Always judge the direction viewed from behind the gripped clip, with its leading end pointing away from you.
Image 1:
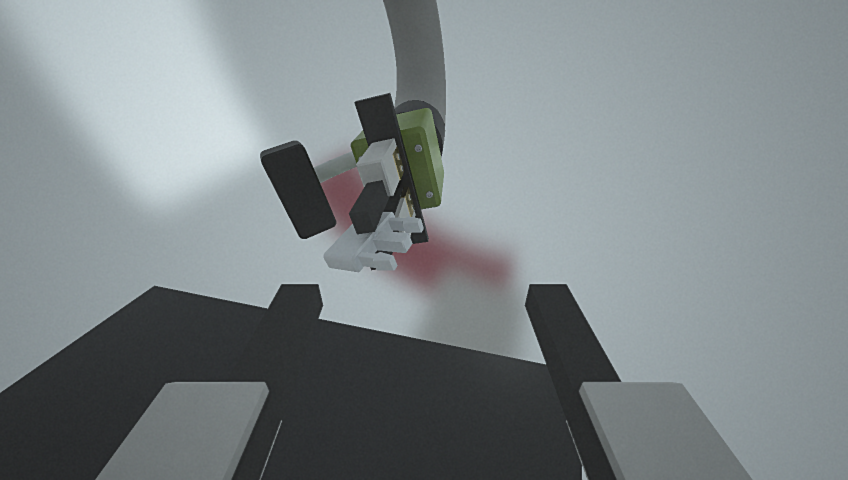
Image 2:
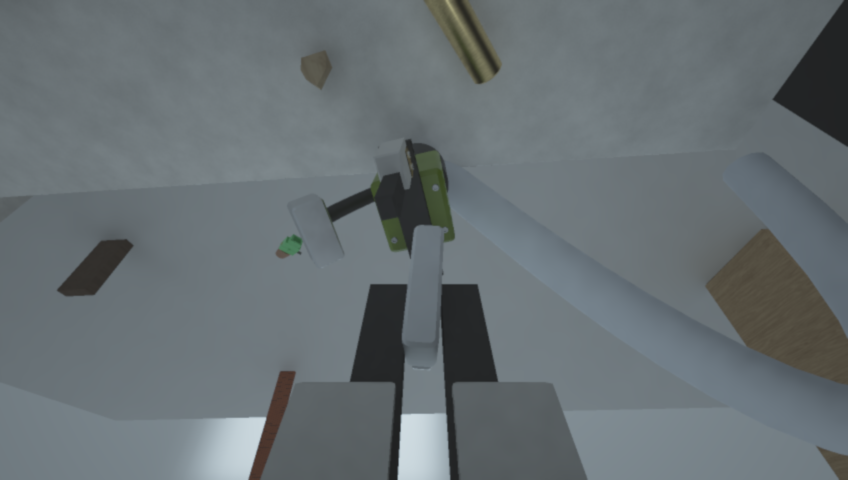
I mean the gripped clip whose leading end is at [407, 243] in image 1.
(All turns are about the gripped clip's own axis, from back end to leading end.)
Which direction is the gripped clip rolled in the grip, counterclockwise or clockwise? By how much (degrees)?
clockwise, 4 degrees
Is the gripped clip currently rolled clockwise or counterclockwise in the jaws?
clockwise
